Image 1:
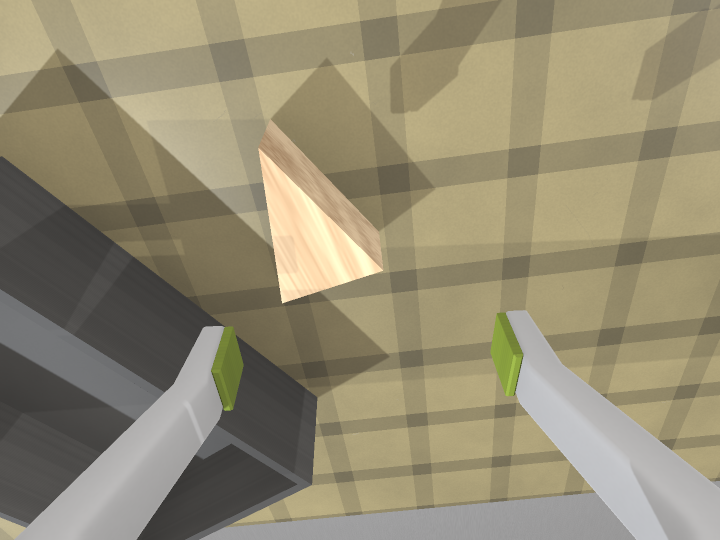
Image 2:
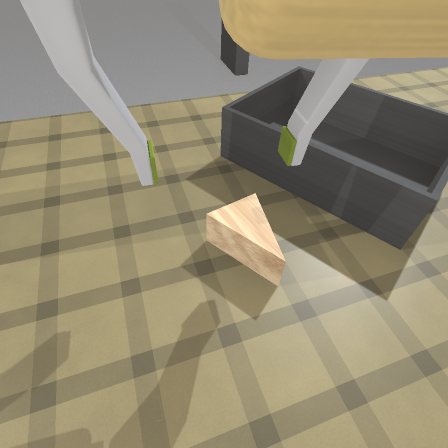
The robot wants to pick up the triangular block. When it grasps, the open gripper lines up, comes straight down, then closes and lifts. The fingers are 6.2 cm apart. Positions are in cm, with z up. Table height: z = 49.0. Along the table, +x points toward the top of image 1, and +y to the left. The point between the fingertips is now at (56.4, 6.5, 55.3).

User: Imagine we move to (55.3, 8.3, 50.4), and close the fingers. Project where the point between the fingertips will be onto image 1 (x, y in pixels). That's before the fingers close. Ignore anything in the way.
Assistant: (309, 262)

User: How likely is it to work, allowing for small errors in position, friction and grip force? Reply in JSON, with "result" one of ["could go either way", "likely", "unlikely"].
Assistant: {"result": "likely"}
